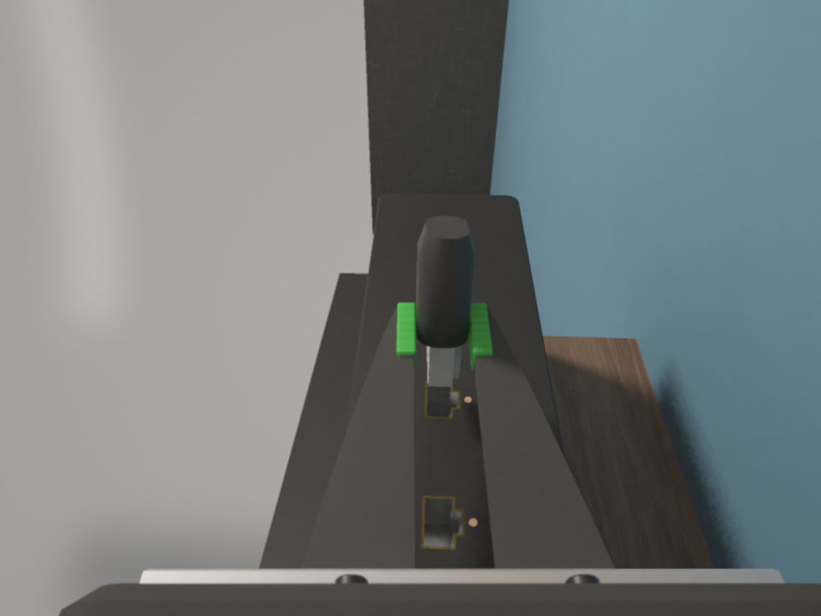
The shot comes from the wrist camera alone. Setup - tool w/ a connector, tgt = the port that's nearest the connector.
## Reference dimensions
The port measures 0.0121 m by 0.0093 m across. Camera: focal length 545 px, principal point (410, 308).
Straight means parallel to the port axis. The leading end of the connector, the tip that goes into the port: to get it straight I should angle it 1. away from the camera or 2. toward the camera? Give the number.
1
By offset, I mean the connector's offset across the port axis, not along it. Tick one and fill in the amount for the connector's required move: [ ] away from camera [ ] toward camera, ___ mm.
Toward camera, 1 mm
